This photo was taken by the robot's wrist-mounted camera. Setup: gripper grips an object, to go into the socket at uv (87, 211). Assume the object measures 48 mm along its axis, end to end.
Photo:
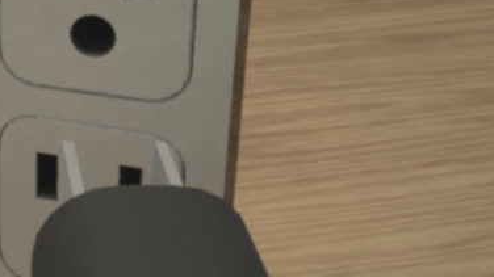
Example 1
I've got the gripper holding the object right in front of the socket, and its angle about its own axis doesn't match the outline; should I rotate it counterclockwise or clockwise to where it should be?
Rotate it 2° counterclockwise.
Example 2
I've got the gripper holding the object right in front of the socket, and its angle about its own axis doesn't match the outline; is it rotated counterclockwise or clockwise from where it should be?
It's rotated 2° clockwise from where it should be.
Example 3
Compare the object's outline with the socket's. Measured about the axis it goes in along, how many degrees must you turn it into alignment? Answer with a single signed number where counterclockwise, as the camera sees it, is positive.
+2 degrees
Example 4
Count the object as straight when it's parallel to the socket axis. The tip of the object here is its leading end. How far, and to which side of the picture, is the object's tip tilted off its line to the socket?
18° to the left
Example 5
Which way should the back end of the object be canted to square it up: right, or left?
It should be canted left.
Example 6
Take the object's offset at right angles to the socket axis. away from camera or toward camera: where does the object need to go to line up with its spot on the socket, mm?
away from camera, 12 mm
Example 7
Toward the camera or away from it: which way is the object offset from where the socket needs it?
Toward
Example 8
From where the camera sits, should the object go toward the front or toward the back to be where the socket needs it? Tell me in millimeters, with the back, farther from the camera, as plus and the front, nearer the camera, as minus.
+12 mm
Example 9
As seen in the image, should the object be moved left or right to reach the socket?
Left
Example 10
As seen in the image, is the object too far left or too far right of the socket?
Too far right
